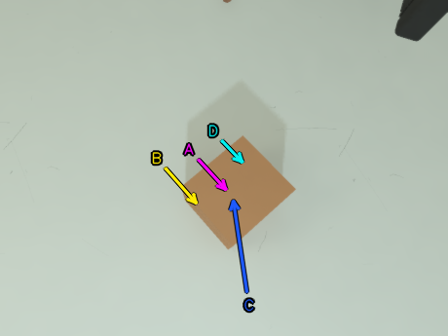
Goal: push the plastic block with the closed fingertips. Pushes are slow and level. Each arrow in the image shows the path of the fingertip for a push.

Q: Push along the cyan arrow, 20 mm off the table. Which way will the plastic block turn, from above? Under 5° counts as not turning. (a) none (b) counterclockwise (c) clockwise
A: c
